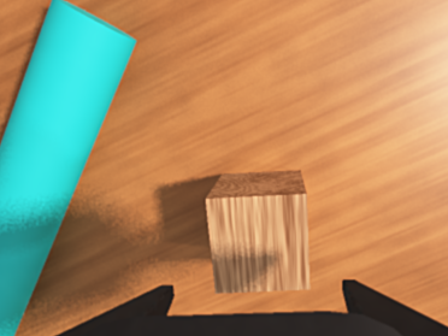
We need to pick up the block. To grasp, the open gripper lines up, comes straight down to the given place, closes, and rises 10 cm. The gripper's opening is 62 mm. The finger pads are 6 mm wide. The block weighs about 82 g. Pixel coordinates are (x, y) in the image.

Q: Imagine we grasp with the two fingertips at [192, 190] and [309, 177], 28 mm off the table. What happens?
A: It's held firmly, and lifts cleanly.
